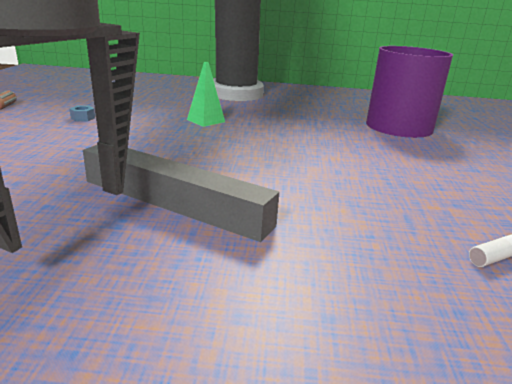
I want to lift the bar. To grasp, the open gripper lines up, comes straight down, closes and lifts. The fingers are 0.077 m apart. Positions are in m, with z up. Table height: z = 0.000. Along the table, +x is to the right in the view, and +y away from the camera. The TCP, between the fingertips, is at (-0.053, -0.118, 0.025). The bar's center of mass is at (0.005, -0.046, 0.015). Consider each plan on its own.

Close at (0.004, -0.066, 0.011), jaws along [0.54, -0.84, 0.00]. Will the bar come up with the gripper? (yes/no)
no

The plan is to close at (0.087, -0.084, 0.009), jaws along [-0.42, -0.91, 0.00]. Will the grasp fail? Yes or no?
No

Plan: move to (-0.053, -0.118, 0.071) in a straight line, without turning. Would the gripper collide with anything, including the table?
No

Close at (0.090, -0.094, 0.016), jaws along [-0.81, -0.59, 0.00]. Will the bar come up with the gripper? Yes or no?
No

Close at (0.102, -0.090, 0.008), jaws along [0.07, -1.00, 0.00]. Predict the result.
The fingers miss it, and close on air.

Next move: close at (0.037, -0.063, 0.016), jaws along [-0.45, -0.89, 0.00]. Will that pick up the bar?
Yes

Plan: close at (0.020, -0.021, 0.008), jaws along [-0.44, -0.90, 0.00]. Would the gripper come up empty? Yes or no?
Yes

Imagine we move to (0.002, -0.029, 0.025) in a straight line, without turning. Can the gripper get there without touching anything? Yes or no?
No

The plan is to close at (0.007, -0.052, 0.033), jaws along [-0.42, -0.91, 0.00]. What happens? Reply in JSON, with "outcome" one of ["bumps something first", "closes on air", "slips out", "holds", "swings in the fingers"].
{"outcome": "closes on air"}

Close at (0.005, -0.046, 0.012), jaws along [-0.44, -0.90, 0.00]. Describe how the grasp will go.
It's held firmly, and lifts cleanly.

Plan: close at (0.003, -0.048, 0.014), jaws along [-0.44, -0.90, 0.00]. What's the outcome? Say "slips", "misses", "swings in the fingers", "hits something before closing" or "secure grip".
secure grip

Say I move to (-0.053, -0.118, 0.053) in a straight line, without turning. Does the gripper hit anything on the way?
No.

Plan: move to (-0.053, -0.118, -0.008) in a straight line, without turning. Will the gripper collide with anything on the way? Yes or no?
Yes
